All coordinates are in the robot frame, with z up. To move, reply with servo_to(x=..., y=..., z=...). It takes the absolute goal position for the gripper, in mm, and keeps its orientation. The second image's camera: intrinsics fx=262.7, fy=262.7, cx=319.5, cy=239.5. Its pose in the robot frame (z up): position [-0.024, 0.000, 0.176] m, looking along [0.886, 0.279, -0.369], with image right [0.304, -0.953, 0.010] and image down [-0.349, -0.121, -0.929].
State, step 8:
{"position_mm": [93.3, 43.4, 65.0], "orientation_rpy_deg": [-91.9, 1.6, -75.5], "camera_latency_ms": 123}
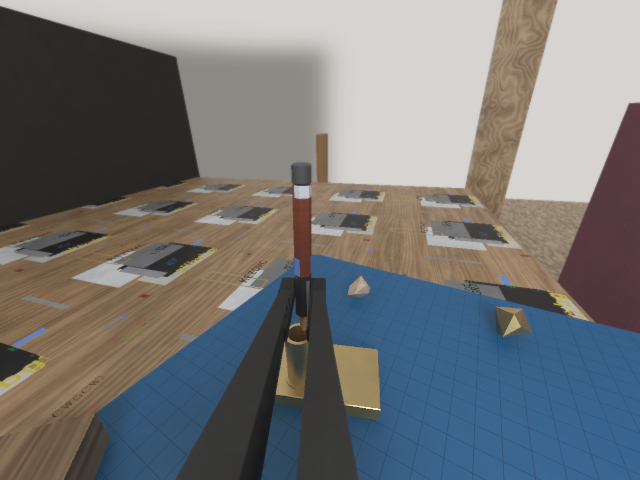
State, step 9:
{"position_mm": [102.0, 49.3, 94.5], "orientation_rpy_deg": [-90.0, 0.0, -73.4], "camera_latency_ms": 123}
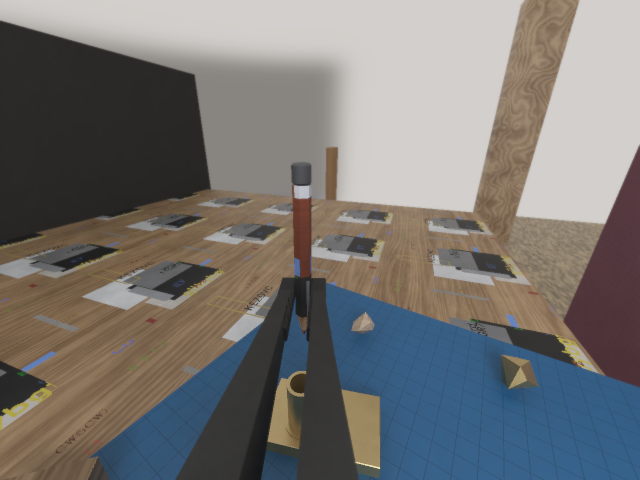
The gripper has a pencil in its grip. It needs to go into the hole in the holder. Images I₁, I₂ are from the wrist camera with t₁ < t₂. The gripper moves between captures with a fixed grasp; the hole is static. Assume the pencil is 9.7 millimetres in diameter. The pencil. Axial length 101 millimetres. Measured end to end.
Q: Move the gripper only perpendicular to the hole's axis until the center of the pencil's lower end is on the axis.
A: servo_to(x=93.1, y=48.0, z=94.5)
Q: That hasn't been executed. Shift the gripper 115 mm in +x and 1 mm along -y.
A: servo_to(x=217.0, y=48.3, z=94.5)
